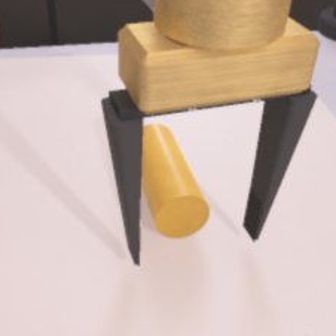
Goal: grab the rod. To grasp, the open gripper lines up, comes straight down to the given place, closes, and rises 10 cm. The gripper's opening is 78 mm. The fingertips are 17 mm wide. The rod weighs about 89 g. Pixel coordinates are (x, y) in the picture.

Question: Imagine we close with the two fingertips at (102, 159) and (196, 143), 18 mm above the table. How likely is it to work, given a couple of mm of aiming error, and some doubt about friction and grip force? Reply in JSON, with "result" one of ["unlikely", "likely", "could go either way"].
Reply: {"result": "likely"}
